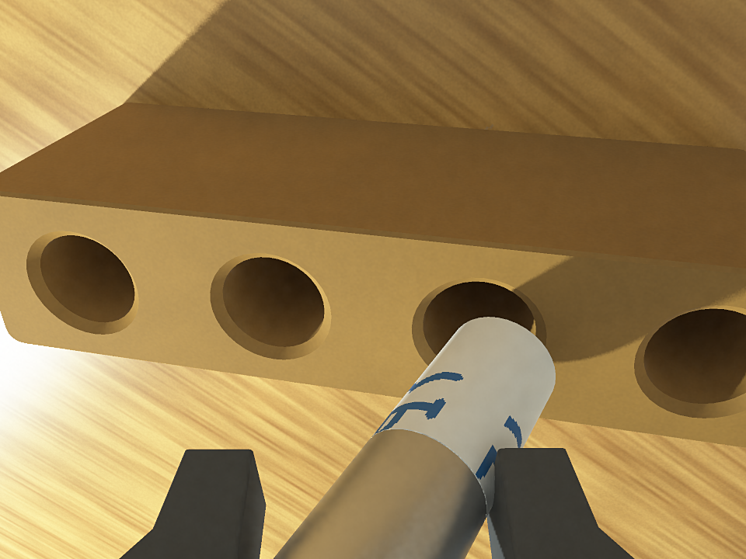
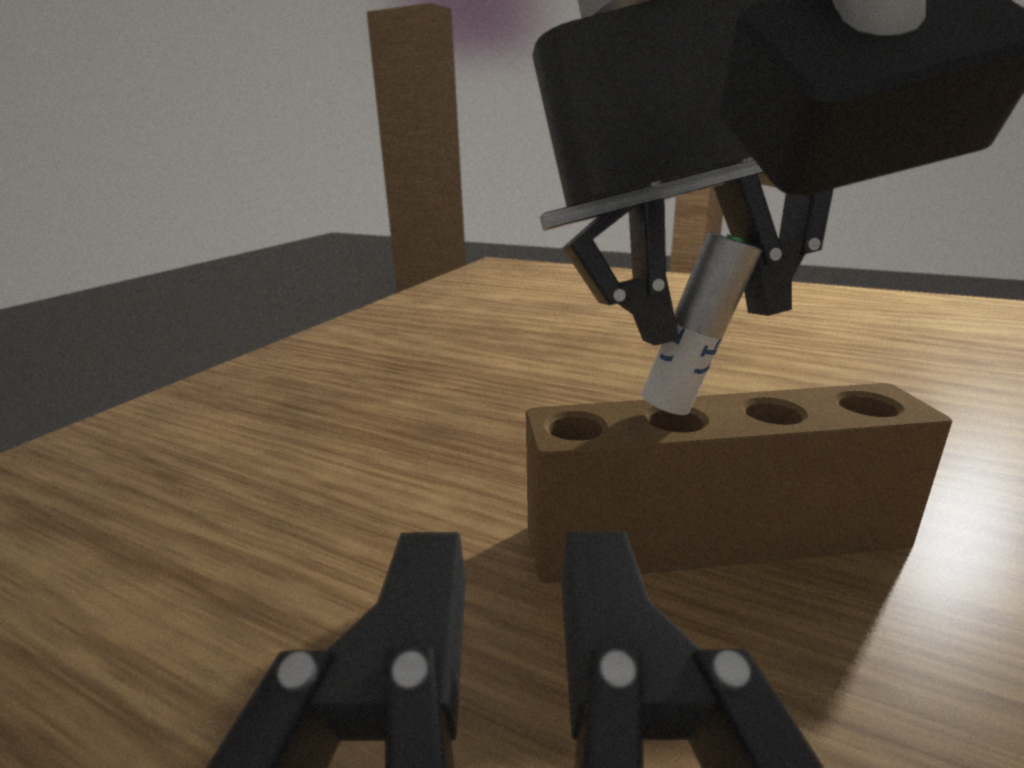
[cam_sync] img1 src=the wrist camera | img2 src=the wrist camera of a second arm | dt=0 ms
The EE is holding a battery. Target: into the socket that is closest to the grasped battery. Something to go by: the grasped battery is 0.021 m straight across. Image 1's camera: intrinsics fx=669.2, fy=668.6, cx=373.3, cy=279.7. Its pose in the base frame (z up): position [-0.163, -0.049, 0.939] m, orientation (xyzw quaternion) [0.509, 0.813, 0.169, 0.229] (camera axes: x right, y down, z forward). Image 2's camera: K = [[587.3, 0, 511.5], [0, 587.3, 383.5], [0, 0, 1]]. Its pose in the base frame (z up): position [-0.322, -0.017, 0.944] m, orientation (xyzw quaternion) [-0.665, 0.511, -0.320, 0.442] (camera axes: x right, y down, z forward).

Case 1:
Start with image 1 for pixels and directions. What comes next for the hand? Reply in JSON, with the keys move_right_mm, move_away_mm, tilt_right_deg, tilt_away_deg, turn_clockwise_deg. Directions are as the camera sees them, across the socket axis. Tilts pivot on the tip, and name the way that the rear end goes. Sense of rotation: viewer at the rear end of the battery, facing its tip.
{"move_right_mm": -5.0, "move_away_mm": -1.6, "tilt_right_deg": 18, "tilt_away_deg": 1, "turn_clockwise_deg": 0}
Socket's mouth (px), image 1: (477, 335)
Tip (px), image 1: (501, 364)
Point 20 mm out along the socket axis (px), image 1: (469, 401)
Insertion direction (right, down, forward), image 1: [0.20, -0.51, 0.84]
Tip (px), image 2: (664, 403)
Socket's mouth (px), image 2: (676, 417)
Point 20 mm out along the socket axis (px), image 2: (680, 373)
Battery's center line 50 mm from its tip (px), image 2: (713, 290)
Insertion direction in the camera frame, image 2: [0.03, 0.91, 0.40]
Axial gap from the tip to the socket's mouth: 6.4 mm
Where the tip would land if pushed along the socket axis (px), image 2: (663, 416)
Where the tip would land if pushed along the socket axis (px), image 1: (502, 344)
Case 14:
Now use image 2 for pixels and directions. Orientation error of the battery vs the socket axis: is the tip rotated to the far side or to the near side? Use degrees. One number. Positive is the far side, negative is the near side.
-7
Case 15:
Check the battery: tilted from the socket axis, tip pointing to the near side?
Yes
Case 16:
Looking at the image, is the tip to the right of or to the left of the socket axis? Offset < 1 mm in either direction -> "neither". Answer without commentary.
Left
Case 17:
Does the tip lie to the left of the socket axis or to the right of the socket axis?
Left
